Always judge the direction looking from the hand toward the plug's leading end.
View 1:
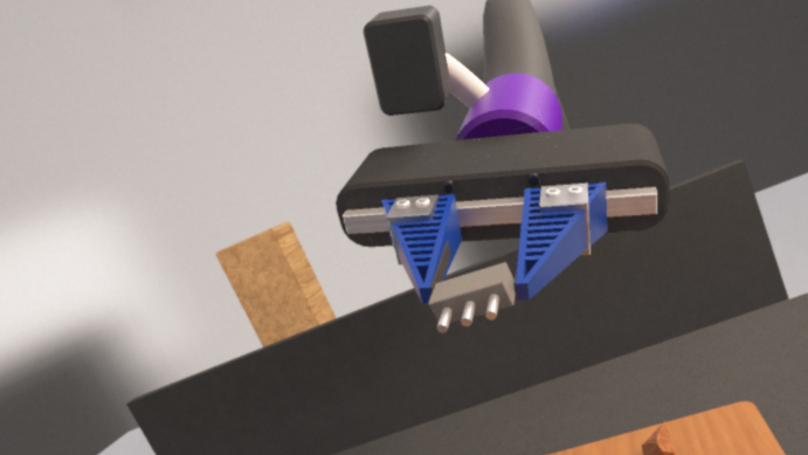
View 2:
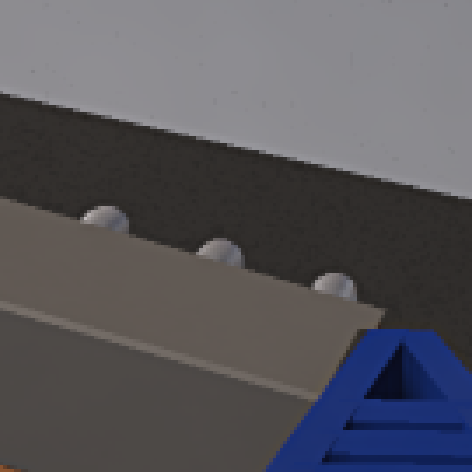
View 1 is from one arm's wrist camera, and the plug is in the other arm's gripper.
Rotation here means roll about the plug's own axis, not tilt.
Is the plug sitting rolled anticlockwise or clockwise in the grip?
clockwise

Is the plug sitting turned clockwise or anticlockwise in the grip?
clockwise
